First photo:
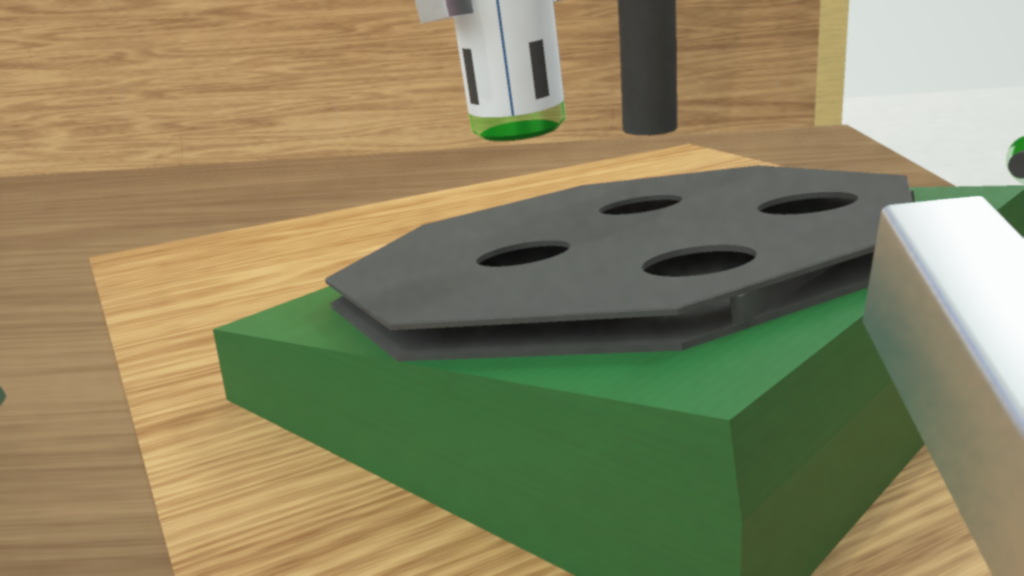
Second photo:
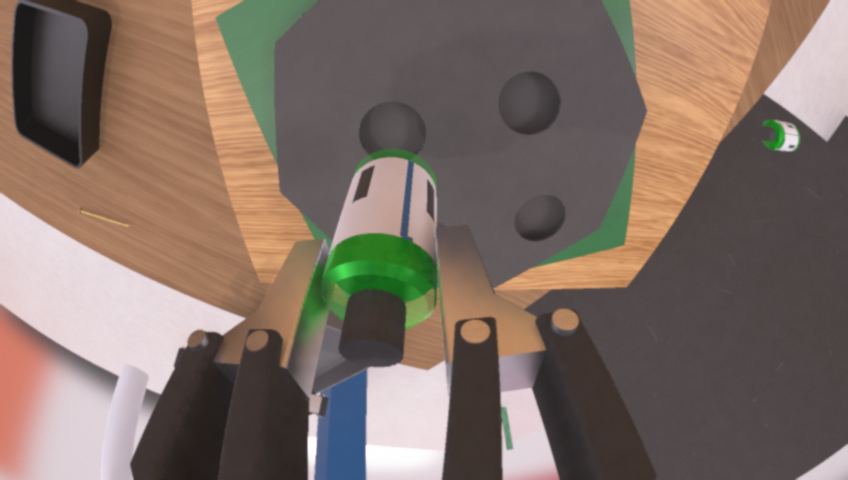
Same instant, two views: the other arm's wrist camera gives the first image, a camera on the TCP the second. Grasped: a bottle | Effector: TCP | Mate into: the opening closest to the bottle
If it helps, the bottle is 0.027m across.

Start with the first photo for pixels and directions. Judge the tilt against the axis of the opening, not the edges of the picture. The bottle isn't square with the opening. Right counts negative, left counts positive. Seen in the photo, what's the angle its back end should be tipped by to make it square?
1.9°

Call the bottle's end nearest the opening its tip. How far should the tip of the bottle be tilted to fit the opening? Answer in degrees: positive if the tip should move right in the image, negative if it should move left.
+1.9°

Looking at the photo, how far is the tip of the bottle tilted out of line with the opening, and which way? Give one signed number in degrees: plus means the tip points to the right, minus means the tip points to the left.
-1.9°

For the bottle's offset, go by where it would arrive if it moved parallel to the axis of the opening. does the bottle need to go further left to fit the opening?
yes

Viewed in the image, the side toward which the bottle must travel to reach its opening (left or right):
Left

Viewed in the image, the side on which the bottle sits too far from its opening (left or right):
Right

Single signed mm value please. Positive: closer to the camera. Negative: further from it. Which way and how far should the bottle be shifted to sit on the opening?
-3.0

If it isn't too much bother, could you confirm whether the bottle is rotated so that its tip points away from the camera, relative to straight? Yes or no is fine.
Yes

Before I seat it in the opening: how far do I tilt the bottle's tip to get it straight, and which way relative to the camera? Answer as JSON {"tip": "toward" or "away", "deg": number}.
{"tip": "toward", "deg": 8.5}

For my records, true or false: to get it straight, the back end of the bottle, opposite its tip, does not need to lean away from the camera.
False
